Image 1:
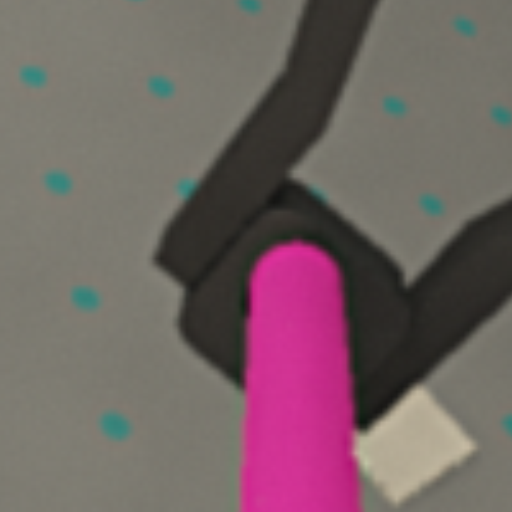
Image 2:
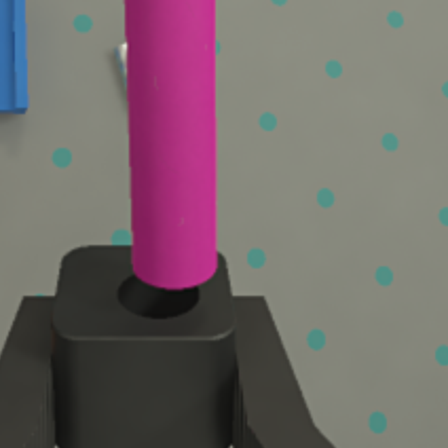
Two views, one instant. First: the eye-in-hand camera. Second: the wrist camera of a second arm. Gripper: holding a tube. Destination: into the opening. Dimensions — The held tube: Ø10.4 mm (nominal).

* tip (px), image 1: [296, 287]
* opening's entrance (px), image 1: [289, 304]
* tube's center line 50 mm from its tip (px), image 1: [299, 445]
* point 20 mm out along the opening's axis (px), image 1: [287, 355]
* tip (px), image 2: [174, 264]
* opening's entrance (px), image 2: [158, 293]
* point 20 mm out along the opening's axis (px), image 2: [159, 153]
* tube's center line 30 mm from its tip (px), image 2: [170, 33]
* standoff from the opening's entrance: 6.6 mm
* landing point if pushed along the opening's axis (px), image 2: [174, 309]
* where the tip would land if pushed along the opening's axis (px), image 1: [296, 272]

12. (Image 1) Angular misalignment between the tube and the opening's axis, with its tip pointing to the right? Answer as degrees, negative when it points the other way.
-1

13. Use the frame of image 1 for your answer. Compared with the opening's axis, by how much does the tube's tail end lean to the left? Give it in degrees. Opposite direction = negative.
-1

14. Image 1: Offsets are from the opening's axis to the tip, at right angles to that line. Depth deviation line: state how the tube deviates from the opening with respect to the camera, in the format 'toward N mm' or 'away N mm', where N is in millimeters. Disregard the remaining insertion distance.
toward 4.0 mm

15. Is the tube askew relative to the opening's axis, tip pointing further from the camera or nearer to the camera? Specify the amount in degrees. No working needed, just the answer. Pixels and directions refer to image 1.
nearer, 1°

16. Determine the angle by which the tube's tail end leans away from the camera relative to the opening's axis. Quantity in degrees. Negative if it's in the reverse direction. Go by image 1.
+1
